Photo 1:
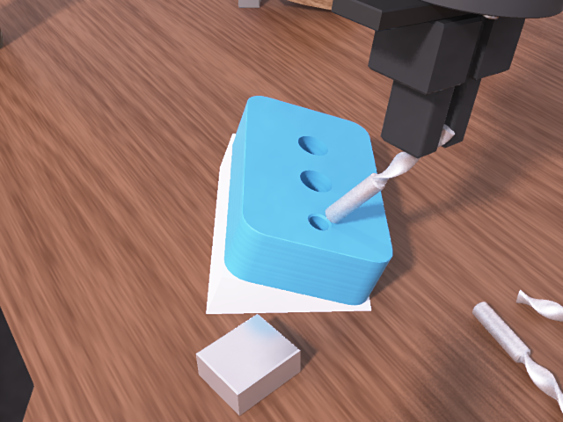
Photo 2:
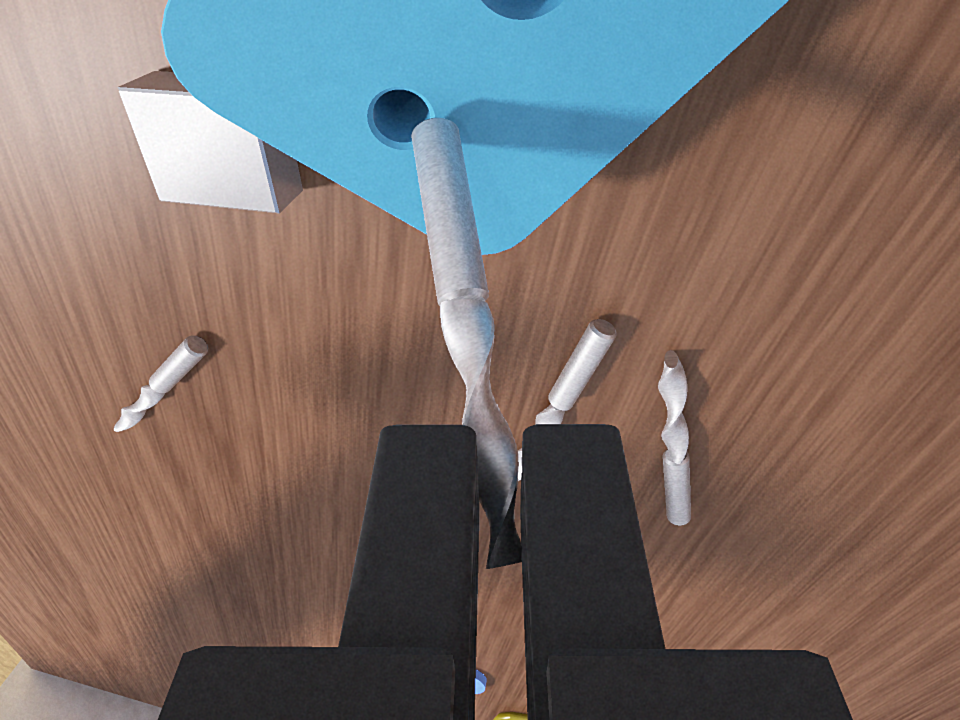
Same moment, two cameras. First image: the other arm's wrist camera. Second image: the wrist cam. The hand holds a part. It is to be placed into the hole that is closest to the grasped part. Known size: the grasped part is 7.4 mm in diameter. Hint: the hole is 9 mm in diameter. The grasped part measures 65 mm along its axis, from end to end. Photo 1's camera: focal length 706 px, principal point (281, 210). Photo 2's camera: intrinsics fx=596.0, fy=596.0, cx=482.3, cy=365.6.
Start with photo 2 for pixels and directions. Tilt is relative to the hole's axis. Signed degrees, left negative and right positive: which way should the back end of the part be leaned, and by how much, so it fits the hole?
-9°

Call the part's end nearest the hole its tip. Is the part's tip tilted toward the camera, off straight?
Yes.

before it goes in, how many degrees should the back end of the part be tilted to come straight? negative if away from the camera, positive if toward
+20°

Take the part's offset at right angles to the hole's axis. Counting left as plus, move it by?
5 mm
